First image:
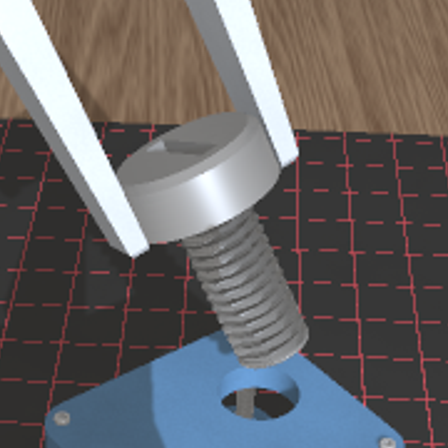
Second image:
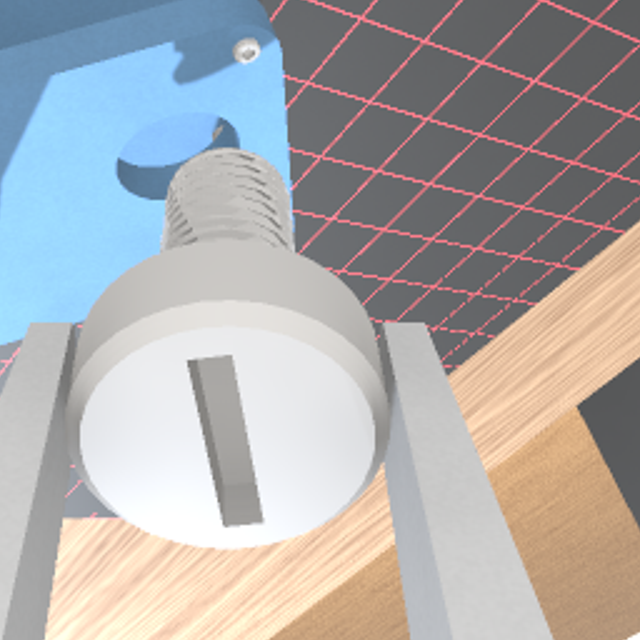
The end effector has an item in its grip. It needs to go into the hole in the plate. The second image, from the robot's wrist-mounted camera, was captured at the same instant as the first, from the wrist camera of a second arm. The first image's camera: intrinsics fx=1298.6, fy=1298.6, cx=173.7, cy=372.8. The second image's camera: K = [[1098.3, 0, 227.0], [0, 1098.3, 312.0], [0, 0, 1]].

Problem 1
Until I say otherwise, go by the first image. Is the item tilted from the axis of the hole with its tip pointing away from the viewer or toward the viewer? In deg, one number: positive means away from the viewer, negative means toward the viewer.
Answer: -10.3
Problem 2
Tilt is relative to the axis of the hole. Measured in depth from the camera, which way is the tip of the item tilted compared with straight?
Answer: Toward the camera
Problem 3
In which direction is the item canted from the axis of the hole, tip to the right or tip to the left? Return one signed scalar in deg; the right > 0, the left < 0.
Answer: 26.1
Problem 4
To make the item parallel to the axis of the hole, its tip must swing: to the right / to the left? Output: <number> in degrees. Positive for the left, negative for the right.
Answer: 26.1
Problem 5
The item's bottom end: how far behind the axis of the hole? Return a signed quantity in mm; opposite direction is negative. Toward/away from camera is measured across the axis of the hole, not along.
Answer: 4.1
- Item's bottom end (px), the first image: (274, 347)
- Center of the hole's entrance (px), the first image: (258, 392)
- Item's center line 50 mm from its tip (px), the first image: (194, 175)
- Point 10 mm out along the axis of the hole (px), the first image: (260, 362)
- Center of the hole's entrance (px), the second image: (178, 158)
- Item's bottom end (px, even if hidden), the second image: (227, 200)
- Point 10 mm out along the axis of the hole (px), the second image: (194, 204)
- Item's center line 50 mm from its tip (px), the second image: (227, 404)
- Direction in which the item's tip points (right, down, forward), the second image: [0.00, -0.57, 0.82]
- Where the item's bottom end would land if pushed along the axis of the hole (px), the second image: (207, 146)
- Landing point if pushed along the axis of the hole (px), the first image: (271, 382)
